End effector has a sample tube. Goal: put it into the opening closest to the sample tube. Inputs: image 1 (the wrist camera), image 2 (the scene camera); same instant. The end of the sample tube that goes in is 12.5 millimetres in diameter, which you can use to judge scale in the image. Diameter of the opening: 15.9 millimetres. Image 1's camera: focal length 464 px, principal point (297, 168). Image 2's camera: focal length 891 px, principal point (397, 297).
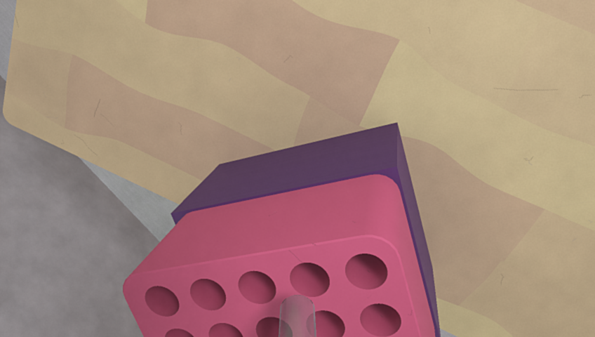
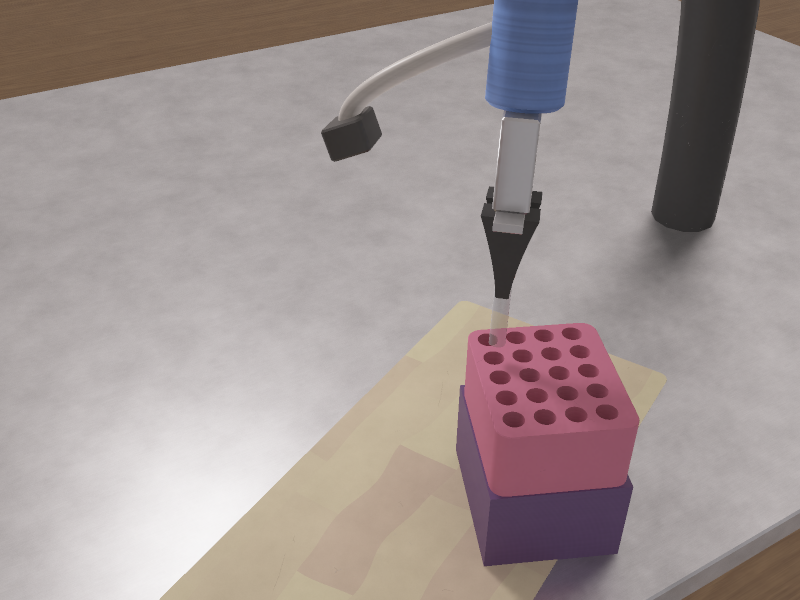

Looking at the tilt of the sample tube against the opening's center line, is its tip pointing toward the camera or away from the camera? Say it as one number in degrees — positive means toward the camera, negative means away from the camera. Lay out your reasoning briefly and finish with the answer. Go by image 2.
Tip at (496, 343)
30 mm back along its center line: (500, 307)
If it were straight, that would be at (499, 311)
The difference has a component of 4.8 px away from the camera
At about 0.81 px/mm, that's 4.8 / 0.81 = 5.9 mm
Its back end leans asin(5.9 / 30) = 11° that way, so its tip points toward the camera
So: 11
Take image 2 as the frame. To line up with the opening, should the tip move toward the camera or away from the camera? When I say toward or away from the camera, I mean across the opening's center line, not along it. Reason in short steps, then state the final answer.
Image 2: tip at (496, 343), opening at (493, 358)
Image 1: tip at (297, 307), opening at (309, 280)
Let g be the gap along the axis, d the offset away from image 2's camera, and s the offset to the right in image 2
s ≈ 1.3 mm
In image 2 it looks 10.7 mm out along the axis: 0.77 g + 0.64 d = 10.7
In image 1 it looks -1.4 mm across the axis (right is positive): 0.96 d + 0.27 s = -1.4
Solving: g = 15.4 mm, d = -1.8 mm
So: away
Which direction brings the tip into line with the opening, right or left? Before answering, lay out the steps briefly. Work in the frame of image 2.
Tip at (496, 343), opening at (493, 358)
Gap along the axis ≈ 15.4 mm
Pushed straight in, it lands at (495, 359)
Its miss has a component of 1.8 px right
Scale that way ≈ 1.32 px/mm
Offset = 1.8 / 1.32 = 1.4 mm
So: left
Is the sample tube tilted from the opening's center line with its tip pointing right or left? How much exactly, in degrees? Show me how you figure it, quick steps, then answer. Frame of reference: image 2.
Tip at (496, 343)
30 mm back along its center line: (500, 307)
If it were straight, that would be at (499, 311)
The difference has a component of 0.8 px right
At about 1.37 px/mm, that's 0.8 / 1.37 = 0.6 mm
Its back end leans asin(0.6 / 30) = 1° that way, so its tip points left
So: left, 1°
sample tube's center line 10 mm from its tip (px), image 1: (297, 326)
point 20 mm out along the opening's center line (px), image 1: (299, 313)
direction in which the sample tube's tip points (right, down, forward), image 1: [0.00, -0.38, 0.92]
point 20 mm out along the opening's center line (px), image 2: (495, 337)
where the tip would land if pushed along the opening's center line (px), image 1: (305, 282)
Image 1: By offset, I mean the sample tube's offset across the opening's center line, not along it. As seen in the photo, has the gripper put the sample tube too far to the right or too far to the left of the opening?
It has put it too far to the left.
